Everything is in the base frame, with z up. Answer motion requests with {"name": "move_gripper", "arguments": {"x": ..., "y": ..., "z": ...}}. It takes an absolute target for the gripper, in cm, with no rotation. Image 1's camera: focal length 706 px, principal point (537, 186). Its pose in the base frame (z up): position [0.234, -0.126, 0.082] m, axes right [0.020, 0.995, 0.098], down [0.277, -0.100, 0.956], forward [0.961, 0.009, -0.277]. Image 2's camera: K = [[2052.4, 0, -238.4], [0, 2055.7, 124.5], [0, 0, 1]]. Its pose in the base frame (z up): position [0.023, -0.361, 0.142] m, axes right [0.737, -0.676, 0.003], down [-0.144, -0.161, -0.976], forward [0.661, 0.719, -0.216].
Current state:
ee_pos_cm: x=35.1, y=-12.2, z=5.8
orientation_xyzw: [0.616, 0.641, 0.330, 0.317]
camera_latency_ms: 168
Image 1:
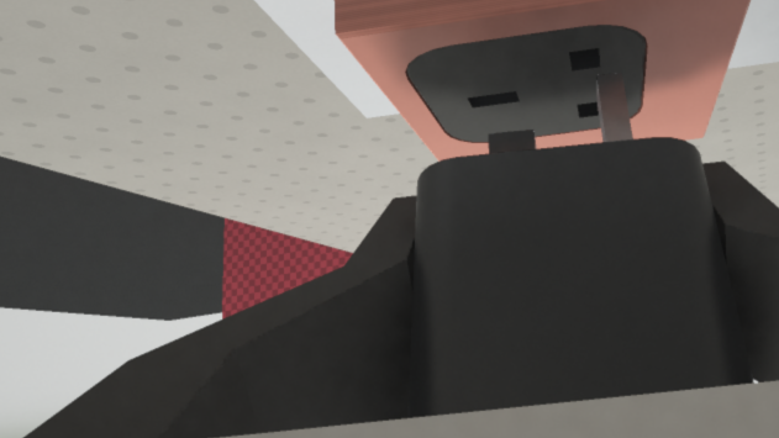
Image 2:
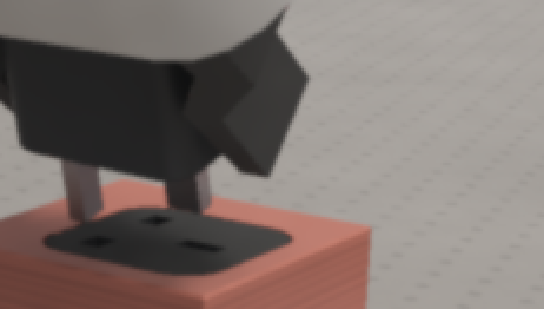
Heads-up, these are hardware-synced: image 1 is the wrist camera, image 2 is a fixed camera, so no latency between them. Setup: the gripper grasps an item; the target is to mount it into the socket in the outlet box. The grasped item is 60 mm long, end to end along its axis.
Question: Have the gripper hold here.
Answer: {"name": "move_gripper", "arguments": {"x": 35.1, "y": -12.2, "z": 5.8}}
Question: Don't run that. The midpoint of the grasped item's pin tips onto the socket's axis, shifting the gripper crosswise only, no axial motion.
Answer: {"name": "move_gripper", "arguments": {"x": 35.1, "y": -12.5, "z": 5.8}}
